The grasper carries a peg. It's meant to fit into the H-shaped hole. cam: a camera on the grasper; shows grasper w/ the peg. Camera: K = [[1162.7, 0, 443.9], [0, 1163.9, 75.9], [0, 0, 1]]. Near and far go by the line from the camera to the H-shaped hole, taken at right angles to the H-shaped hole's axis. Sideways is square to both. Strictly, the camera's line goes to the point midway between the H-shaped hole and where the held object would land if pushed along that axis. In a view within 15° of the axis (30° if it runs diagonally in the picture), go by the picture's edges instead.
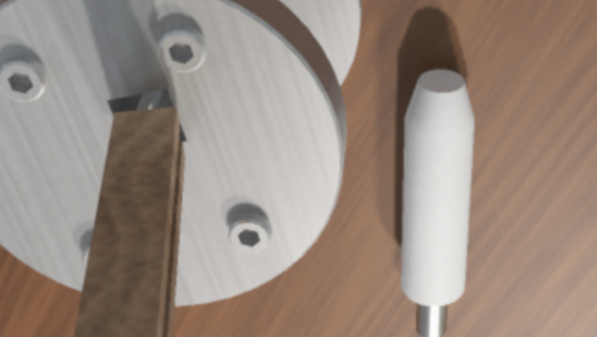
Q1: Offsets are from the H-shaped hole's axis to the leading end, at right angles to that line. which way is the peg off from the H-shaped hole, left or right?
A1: right
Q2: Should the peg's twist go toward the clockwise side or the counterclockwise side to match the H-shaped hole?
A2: counterclockwise
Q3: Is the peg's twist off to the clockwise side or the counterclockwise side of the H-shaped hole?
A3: clockwise
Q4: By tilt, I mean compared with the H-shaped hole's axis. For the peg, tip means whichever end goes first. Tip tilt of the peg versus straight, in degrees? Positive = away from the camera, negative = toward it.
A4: +5°
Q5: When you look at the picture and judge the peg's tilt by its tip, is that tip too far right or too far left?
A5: The tip is too far left.
